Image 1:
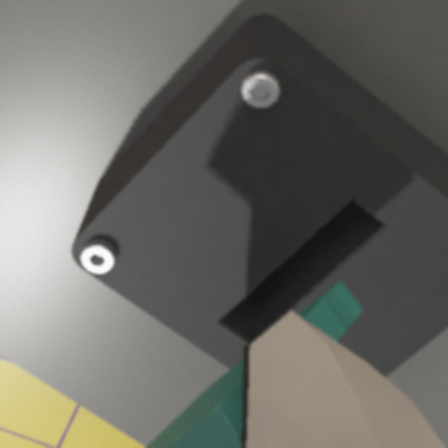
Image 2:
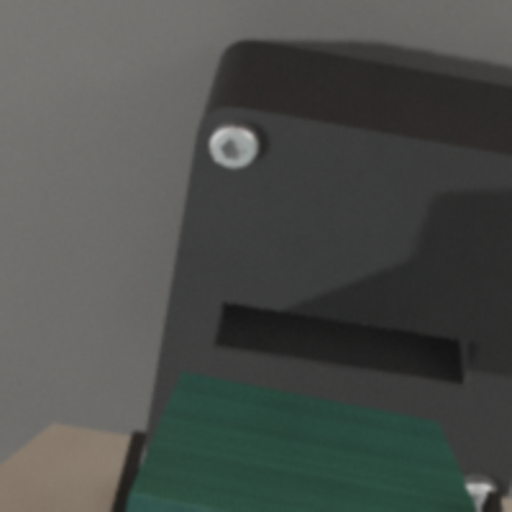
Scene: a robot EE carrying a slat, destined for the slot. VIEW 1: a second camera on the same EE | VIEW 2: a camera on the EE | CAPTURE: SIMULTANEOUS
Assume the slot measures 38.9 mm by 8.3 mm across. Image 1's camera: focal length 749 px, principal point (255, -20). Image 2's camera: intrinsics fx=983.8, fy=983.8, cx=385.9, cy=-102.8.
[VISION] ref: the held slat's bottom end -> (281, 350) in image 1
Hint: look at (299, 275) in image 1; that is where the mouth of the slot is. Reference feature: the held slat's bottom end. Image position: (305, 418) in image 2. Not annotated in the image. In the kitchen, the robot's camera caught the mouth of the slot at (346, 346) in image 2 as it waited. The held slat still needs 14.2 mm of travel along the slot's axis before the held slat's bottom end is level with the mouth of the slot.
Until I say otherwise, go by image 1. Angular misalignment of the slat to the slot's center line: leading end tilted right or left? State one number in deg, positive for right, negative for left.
23.6

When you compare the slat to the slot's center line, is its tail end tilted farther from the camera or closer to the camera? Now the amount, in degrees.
Closer, 20.3°

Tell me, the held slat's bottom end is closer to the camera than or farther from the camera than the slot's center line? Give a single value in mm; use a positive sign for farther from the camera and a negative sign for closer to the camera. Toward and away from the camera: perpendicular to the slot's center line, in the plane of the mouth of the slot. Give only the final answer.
4
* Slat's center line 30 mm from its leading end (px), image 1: (195, 442)
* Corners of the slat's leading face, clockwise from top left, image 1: (207, 387), (341, 279), (363, 308), (226, 416)
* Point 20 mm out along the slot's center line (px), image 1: (301, 359)
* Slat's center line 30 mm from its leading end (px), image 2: (308, 505)
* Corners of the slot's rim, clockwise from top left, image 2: (224, 304), (476, 344), (464, 386), (216, 347)
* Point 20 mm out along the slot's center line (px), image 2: (342, 459)
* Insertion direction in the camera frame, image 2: [-0.01, -0.32, 0.95]
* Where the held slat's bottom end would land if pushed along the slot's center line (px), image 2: (312, 341)
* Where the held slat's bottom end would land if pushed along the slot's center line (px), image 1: (282, 292)
